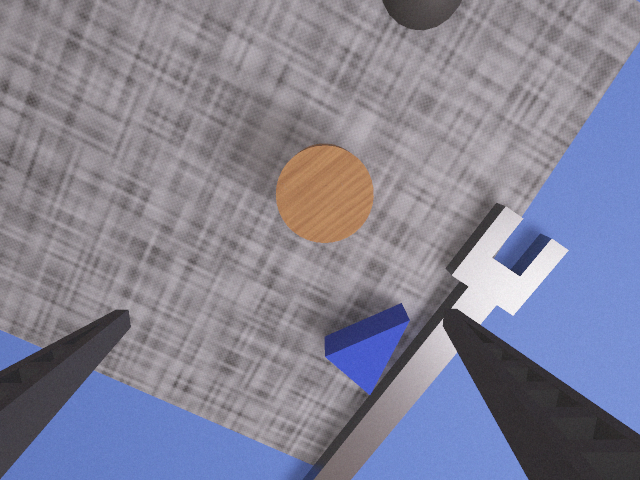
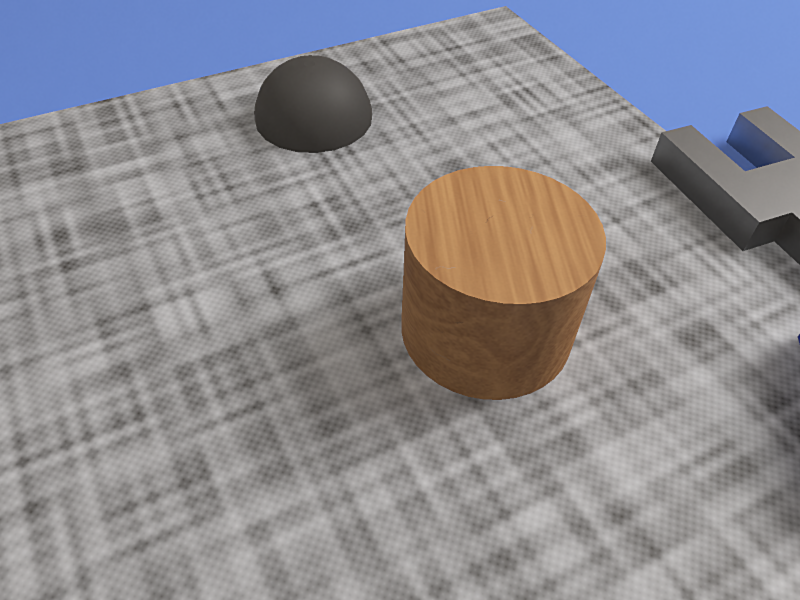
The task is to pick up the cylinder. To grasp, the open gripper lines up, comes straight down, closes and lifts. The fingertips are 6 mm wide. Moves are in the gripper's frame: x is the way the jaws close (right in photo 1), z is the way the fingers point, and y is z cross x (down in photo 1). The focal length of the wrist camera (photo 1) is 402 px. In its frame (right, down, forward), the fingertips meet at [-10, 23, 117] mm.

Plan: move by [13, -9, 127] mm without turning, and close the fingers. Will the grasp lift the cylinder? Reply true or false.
true
